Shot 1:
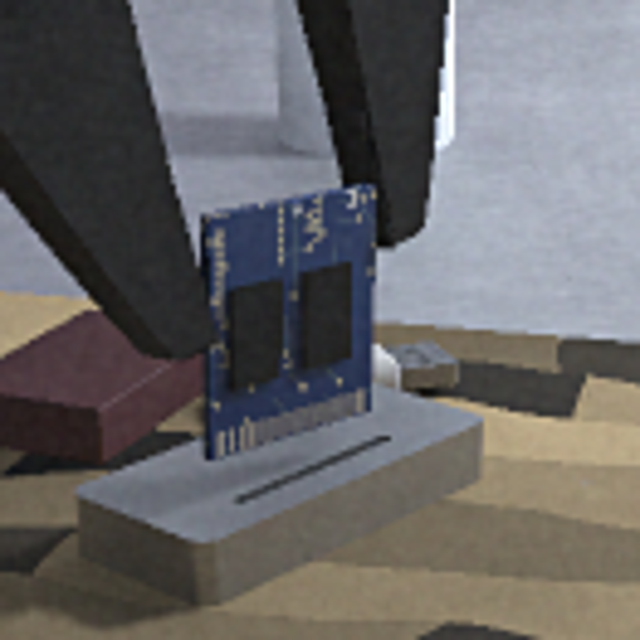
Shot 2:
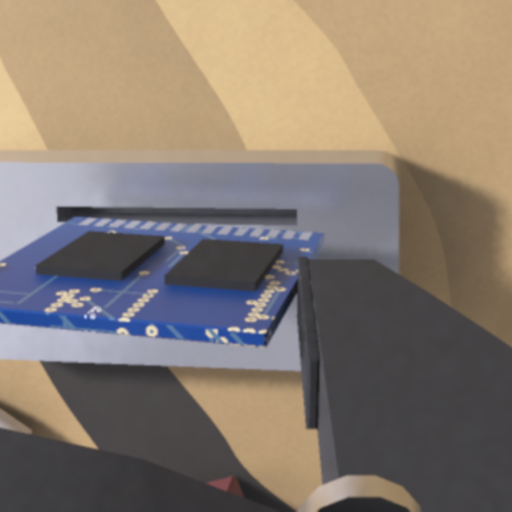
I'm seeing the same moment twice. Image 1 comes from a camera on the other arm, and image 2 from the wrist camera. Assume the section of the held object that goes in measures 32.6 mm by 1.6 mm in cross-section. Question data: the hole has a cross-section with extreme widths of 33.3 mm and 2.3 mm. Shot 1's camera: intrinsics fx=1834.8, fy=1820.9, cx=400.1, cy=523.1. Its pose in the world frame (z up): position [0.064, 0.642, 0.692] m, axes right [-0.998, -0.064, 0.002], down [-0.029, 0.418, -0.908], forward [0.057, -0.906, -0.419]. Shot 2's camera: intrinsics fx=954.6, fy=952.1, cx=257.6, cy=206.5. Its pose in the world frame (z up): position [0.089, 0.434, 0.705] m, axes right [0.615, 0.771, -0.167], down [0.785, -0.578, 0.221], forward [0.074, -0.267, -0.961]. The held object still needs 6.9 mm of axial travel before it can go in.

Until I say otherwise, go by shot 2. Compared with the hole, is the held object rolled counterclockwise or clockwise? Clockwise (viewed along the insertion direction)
Clockwise
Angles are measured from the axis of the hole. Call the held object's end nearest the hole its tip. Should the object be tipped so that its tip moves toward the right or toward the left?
Its tip should move toward the left.
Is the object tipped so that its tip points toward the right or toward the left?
Its tip points toward the right.
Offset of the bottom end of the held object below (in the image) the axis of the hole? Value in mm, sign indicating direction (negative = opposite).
0.1
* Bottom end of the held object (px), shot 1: [290, 434]
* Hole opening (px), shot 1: [314, 468]
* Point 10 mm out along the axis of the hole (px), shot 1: [313, 406]
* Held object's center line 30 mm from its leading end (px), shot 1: [292, 234]
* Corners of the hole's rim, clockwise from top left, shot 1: [229, 500], [382, 435], [393, 438], [241, 504]
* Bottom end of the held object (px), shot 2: [196, 230]
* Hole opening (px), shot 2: [174, 215]
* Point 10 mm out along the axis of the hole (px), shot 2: [154, 234]
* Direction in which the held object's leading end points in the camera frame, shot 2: [0.21, -0.22, 0.95]
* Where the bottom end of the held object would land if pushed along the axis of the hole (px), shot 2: [208, 217]
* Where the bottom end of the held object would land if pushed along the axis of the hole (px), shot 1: [292, 477]
